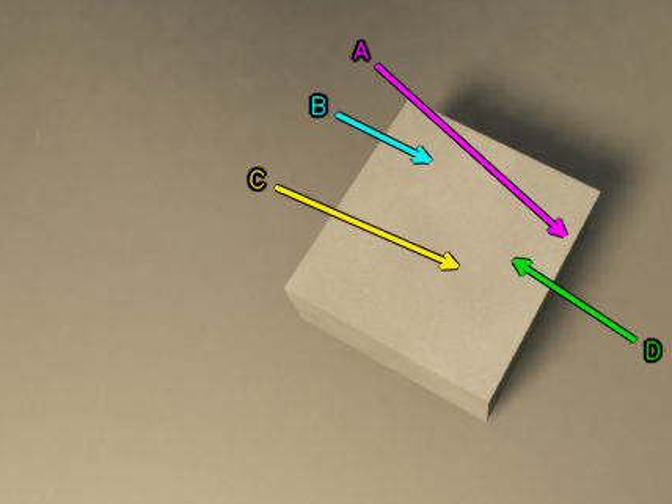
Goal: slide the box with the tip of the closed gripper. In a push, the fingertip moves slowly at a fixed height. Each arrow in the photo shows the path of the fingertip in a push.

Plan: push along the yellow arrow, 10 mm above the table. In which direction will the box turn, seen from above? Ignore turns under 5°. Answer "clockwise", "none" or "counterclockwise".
none
